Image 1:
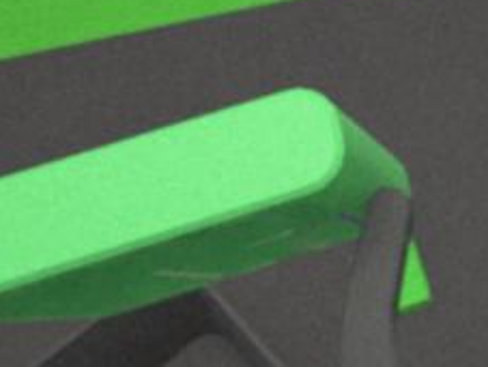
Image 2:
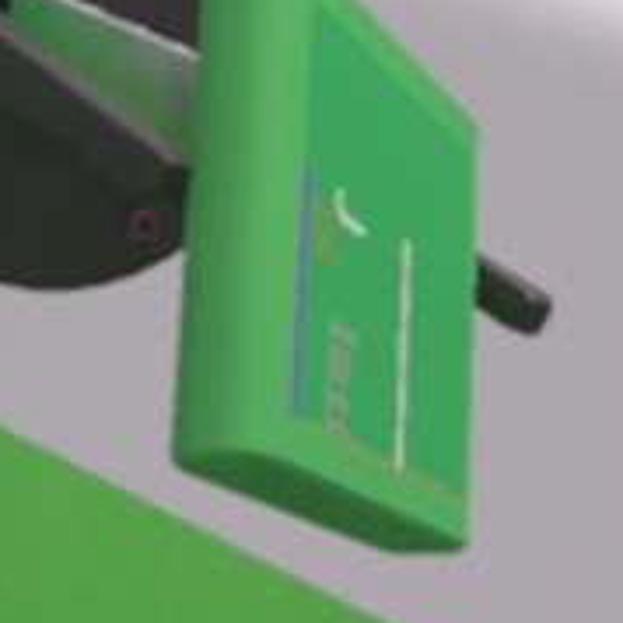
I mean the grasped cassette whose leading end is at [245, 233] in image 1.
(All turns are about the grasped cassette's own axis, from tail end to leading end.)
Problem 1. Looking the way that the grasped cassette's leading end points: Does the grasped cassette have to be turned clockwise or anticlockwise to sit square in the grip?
clockwise
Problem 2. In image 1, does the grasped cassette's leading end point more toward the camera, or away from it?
away
